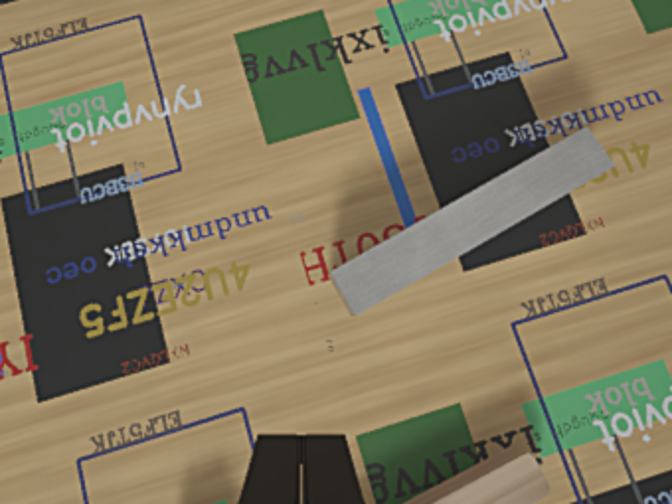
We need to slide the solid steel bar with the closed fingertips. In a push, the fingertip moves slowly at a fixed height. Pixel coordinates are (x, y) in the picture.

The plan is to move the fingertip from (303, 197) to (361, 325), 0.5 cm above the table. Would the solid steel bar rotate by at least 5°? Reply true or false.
true
